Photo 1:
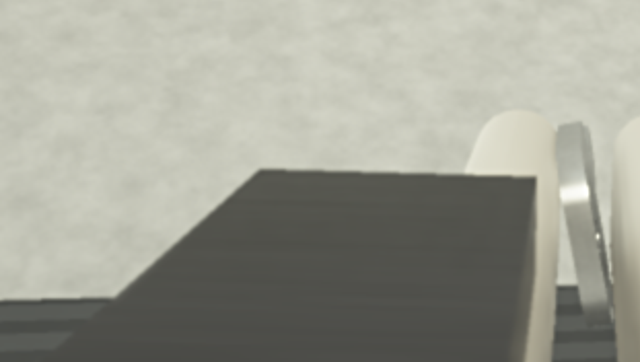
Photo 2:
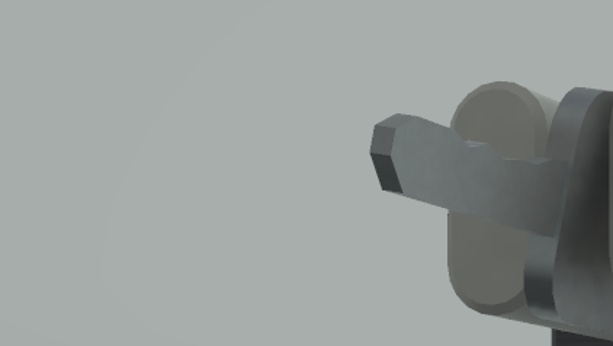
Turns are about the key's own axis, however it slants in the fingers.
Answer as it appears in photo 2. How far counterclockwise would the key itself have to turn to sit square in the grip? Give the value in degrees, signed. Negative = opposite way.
12
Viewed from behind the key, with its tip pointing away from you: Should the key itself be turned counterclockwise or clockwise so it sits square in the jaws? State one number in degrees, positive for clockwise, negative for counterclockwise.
12
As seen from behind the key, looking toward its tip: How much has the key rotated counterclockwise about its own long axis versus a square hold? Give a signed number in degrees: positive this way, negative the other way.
12
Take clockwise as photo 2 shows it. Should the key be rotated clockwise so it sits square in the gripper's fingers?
no
